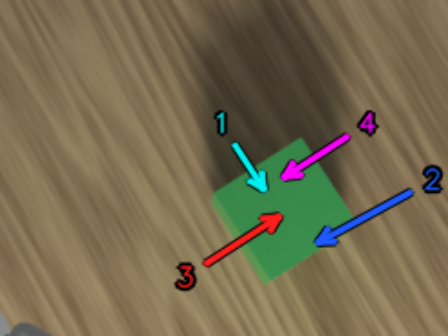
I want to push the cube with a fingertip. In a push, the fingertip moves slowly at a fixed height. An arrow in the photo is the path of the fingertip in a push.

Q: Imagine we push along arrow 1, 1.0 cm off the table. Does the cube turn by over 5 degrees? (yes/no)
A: no
